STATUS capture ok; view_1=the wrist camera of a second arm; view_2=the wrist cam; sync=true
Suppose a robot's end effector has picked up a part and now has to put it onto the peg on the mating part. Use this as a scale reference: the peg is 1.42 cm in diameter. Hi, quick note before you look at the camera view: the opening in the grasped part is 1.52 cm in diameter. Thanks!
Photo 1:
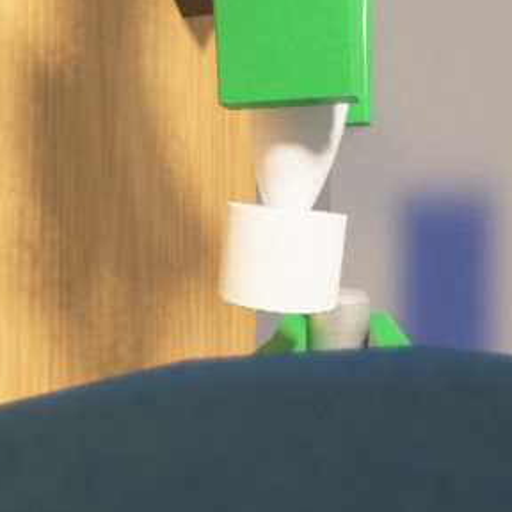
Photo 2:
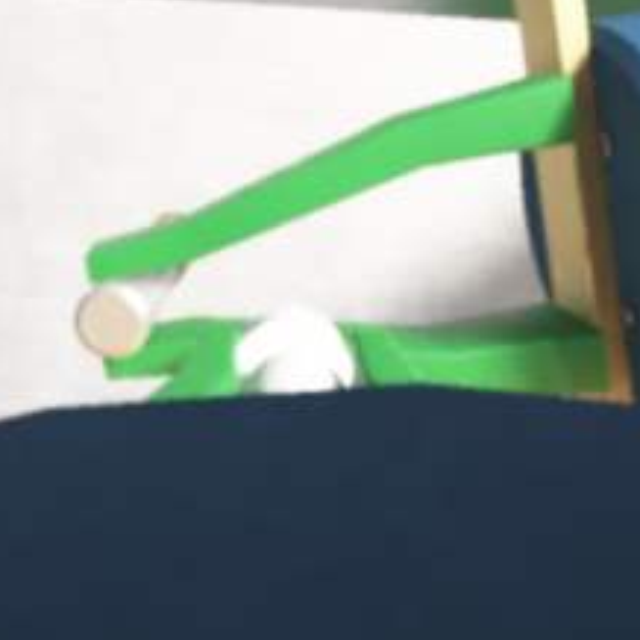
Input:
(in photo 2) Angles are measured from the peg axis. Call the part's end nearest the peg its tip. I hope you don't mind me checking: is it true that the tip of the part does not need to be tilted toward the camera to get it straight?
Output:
No
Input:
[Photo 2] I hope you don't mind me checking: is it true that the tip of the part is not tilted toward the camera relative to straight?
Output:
Yes
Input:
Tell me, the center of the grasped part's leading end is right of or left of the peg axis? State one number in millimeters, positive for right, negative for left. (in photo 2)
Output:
33.5
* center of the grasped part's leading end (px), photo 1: (277,299)
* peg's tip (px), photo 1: (338,292)
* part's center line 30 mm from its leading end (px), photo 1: (296,121)
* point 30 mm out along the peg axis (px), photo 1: (342,160)
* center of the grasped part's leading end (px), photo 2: (289,362)
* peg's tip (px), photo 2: (110,323)
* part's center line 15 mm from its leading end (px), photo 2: (291,381)
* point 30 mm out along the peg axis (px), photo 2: (72,372)
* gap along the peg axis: 3.5 mm
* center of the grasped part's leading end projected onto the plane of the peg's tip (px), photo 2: (288,356)
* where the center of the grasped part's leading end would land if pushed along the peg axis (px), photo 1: (277,319)
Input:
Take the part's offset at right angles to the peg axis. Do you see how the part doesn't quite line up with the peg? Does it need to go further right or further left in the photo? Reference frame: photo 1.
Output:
It needs to go further right.
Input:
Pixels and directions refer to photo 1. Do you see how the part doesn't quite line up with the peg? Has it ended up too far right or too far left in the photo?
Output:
It's ended up too far left.
